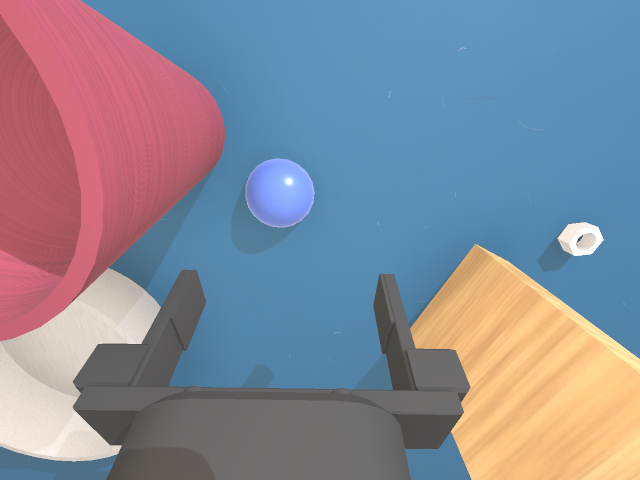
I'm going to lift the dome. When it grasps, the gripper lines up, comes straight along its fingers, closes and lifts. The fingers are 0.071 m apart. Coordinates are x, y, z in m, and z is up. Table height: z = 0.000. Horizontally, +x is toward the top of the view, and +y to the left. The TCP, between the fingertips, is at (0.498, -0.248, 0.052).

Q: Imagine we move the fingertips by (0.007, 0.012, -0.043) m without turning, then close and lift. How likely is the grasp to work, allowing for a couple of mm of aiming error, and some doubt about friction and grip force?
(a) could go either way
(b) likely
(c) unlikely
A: c

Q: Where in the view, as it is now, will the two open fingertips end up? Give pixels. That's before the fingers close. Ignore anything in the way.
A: (206, 232) and (339, 235)

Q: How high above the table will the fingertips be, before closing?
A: 0.009 m
